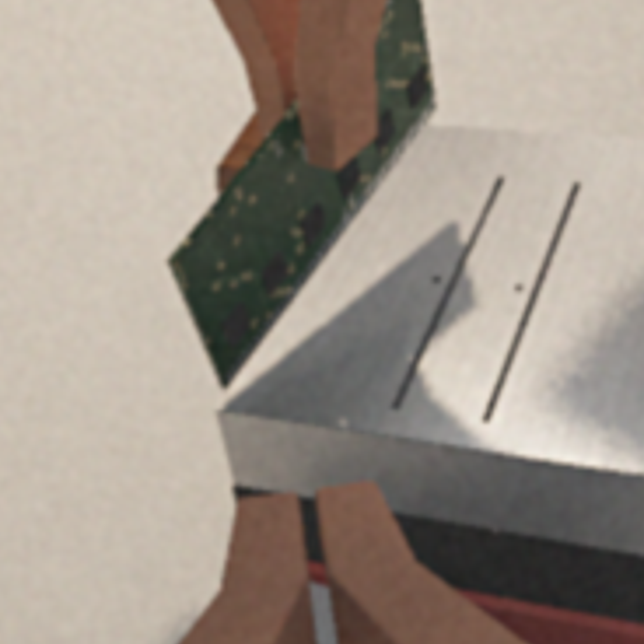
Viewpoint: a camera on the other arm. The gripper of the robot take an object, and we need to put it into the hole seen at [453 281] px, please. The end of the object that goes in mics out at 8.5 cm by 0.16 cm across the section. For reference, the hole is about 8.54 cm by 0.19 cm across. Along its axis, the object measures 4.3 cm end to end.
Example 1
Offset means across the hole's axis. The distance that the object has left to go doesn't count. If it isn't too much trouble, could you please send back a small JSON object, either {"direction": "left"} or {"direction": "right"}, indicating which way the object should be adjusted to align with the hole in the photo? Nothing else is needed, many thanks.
{"direction": "right"}

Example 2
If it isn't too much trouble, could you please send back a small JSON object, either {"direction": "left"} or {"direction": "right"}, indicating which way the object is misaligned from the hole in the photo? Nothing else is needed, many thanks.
{"direction": "left"}

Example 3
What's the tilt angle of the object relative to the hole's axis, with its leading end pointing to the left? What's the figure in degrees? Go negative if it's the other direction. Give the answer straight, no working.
-3

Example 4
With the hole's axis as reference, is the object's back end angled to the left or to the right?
left

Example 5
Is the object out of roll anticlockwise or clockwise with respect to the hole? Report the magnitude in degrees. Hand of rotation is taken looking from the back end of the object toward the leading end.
15° clockwise

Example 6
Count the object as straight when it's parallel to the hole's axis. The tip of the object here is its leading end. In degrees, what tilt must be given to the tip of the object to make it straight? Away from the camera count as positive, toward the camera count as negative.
-16°

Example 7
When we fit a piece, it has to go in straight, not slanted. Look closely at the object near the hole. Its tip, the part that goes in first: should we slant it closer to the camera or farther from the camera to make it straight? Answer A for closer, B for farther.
A
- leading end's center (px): (335, 240)
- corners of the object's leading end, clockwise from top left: (427, 112), (433, 114), (232, 384), (226, 381)
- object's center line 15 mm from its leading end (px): (323, 195)
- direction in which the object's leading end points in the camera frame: [0.17, 0.57, 0.81]
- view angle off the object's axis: 40°
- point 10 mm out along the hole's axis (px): (450, 244)
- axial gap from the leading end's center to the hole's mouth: 13.5 mm
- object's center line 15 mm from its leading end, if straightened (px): (326, 182)
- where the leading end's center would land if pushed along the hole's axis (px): (343, 290)
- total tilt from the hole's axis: 17°
